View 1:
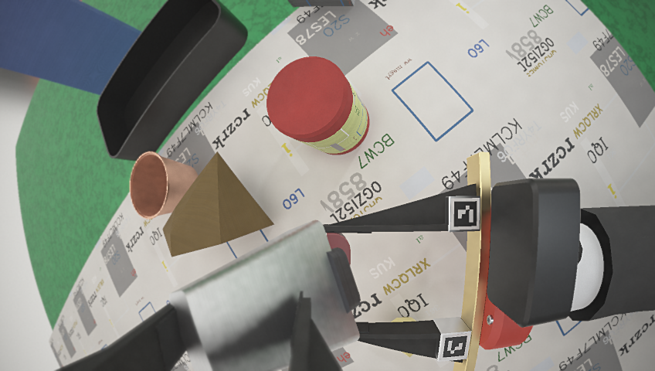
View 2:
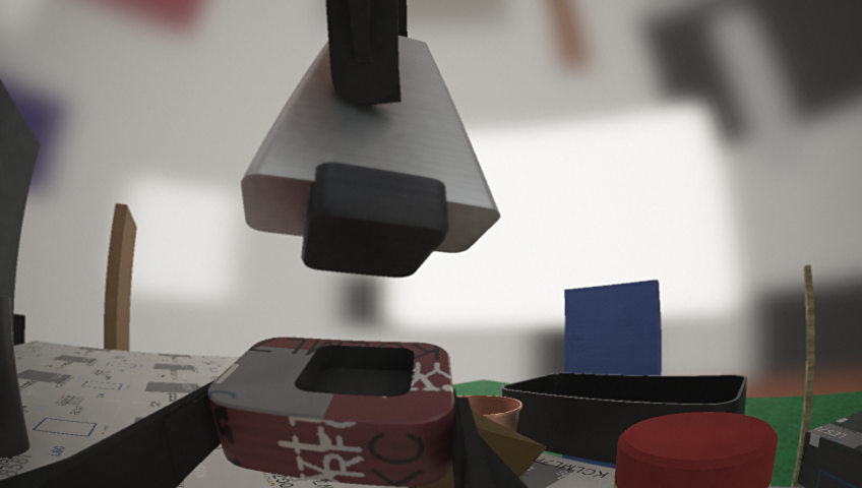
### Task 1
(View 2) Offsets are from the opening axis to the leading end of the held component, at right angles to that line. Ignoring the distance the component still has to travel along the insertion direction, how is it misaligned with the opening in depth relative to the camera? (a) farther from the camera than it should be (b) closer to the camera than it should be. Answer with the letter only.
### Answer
b
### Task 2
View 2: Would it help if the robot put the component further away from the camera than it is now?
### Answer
Yes
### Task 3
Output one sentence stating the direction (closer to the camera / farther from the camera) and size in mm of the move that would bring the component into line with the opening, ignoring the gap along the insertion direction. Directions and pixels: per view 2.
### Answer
Move it 10.9 mm farther from the camera.
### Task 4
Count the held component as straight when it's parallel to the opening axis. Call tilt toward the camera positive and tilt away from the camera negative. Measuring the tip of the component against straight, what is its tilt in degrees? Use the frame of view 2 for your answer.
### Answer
+34°
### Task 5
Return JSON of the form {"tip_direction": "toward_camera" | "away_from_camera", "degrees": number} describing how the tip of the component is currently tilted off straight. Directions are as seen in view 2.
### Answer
{"tip_direction": "toward_camera", "degrees": 34}
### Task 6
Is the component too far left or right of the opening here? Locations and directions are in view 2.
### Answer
right
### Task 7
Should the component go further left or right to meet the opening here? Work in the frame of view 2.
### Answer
left
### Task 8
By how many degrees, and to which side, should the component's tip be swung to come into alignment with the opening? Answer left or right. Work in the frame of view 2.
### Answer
3 degrees, right
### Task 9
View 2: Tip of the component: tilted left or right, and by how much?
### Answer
Left by 3°
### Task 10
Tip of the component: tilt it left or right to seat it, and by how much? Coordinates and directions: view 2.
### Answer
Right by 3°
